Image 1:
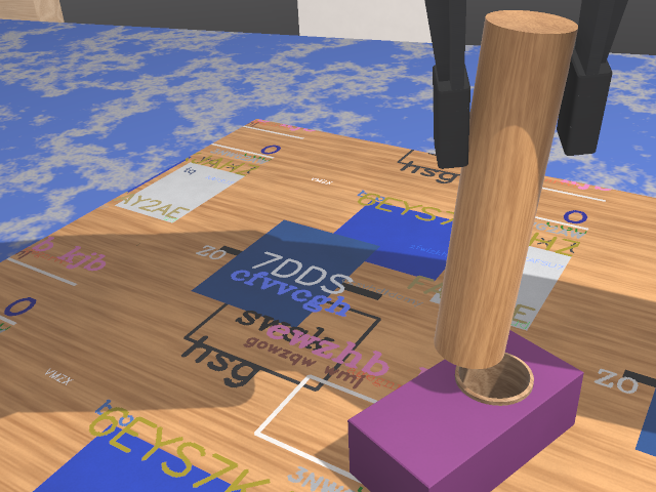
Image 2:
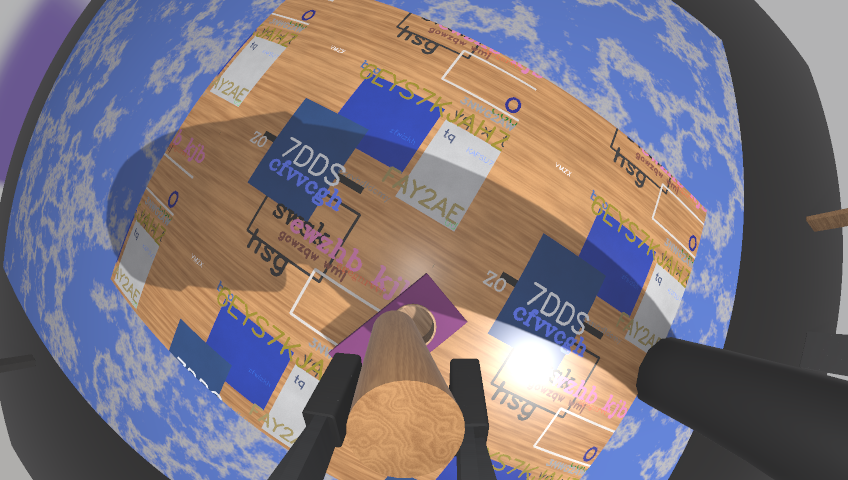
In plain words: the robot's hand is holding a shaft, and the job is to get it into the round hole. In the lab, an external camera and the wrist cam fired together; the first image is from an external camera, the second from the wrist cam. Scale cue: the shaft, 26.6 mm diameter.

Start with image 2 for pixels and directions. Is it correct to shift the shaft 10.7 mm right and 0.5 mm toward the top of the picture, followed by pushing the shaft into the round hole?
Not yet. Swing the shaft's rear end 5 deg left, pivoting on its tip. Then make that move, and guide it straight in.
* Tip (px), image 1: (469, 345)
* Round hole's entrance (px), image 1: (494, 374)
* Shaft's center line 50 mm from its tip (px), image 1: (490, 231)
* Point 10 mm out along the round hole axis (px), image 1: (496, 354)
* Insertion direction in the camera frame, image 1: [0.04, 0.85, 0.52]
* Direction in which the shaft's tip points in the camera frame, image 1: [-0.05, 0.85, 0.52]
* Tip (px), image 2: (394, 332)
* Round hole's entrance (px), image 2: (412, 327)
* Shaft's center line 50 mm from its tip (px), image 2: (396, 353)
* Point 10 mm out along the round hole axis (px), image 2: (412, 330)
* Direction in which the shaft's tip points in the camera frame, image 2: [-0.11, 0.10, 0.99]
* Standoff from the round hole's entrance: 14.9 mm
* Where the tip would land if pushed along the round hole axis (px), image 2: (396, 327)
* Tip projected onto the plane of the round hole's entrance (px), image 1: (466, 375)
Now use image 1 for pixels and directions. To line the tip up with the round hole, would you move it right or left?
Right
